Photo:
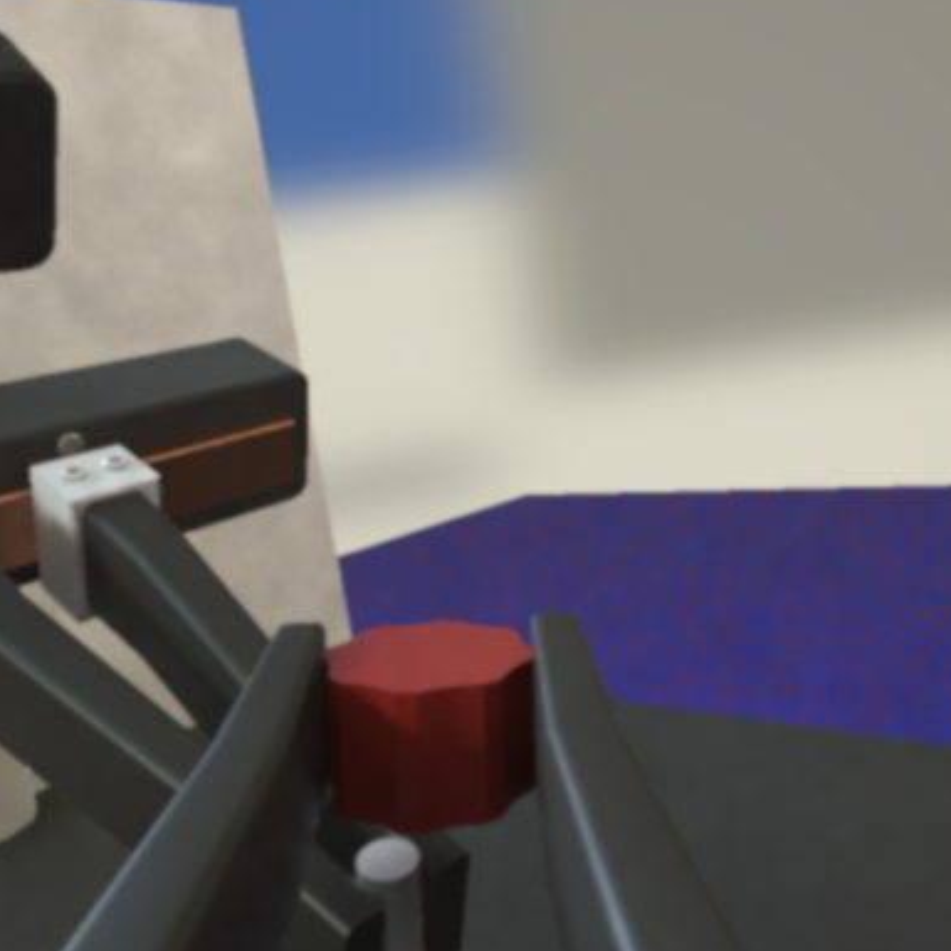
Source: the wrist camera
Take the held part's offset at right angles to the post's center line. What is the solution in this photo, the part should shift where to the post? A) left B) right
A
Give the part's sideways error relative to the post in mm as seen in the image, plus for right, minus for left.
+5.7 mm
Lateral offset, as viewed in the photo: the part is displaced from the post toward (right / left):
Right
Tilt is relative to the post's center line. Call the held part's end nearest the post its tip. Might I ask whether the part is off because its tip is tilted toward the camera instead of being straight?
Yes
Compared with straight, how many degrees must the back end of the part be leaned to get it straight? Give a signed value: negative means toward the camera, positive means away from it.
-11°
